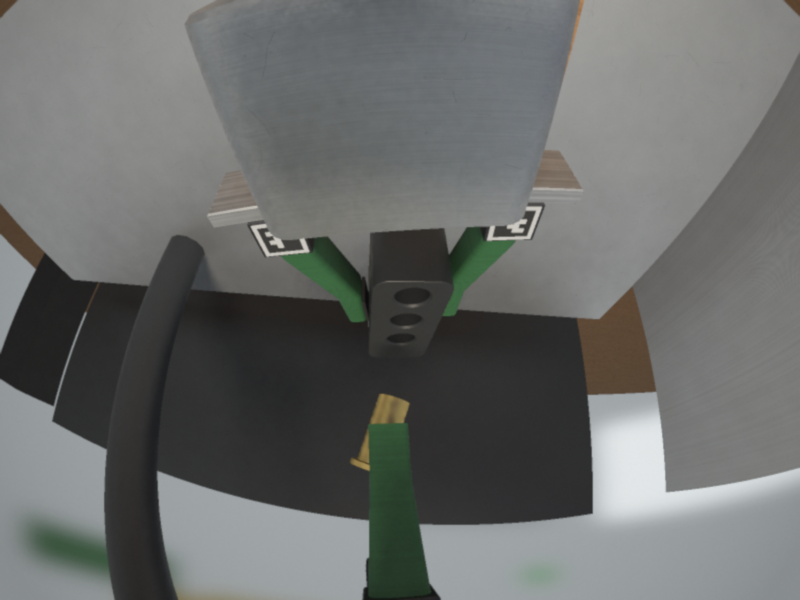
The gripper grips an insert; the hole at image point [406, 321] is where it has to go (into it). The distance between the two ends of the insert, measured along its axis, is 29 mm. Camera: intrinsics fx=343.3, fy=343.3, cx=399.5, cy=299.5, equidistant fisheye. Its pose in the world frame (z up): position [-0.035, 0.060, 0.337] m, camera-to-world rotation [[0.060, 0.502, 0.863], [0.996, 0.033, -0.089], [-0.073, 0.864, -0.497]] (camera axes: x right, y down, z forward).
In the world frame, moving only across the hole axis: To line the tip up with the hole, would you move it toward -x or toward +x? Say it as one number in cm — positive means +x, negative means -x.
-0.6
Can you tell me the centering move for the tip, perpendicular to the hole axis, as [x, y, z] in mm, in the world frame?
[-6.4, 6.6, -0.7]
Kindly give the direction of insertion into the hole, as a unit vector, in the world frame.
[-0.02, -0.12, -0.99]
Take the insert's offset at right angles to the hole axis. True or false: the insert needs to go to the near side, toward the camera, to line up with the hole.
True
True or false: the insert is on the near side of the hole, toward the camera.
False
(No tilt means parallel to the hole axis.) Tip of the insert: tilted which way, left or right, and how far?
20° to the right
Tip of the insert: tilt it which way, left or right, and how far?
20° to the left
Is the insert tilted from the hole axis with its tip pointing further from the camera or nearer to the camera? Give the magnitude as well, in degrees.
3 deg nearer
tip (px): x=394, y=399
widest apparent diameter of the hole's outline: 31 px
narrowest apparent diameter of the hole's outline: 13 px
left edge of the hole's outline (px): x=390, y=322
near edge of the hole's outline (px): x=406, y=314
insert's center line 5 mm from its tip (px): x=390, y=411
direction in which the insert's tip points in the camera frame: [0.30, -0.86, 0.41]
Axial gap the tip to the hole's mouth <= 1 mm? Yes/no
no
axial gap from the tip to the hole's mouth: 3.0 cm
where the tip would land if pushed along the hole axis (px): x=391, y=328
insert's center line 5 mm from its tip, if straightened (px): x=394, y=411
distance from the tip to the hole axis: 0.9 cm
